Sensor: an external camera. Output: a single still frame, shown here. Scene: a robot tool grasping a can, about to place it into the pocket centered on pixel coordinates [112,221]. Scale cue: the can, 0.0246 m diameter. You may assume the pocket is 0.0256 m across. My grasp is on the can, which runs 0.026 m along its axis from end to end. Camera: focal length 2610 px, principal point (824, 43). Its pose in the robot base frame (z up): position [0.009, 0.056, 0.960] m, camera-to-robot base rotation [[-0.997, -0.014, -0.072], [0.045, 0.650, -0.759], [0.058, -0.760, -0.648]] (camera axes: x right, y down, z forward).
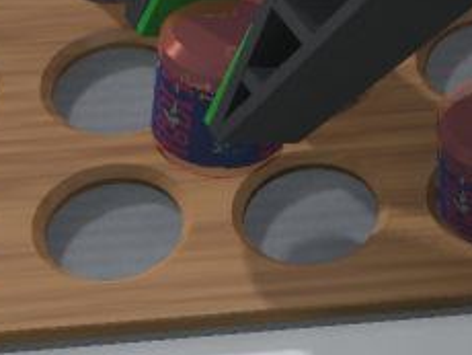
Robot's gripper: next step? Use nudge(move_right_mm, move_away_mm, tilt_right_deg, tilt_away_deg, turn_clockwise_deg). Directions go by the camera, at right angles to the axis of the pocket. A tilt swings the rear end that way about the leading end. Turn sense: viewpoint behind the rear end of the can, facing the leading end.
nudge(-21.0, -4.9, -11, -7, 0)
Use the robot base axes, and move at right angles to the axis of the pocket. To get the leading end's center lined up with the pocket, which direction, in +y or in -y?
+y
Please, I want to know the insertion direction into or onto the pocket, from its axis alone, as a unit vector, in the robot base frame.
[0.01, -0.09, -1.00]
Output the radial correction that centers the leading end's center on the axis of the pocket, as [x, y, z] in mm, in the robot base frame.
[19.1, 9.9, -0.7]
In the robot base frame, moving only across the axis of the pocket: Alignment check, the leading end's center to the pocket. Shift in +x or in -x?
+x
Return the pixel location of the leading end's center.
(216, 143)
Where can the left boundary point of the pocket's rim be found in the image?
(42, 233)
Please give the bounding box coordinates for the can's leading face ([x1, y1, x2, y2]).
[160, 109, 272, 178]
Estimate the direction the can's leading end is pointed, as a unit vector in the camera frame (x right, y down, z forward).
[-0.22, 0.80, 0.56]
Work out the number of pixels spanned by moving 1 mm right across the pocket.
5.5
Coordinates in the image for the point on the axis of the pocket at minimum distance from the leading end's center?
(105, 181)
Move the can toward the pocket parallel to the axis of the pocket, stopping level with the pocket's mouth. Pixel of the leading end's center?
(222, 183)
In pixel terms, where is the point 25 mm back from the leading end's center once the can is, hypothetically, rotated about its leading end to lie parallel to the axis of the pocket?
(203, 50)
